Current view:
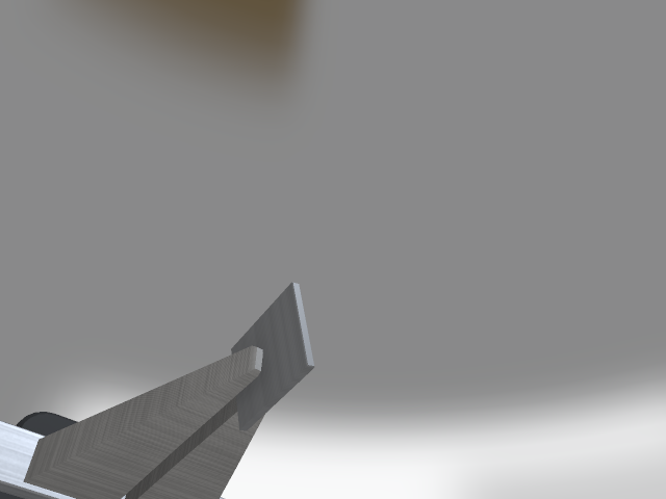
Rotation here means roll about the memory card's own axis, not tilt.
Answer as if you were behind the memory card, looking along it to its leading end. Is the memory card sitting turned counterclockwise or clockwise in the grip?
Clockwise

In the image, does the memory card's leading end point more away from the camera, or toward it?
Toward
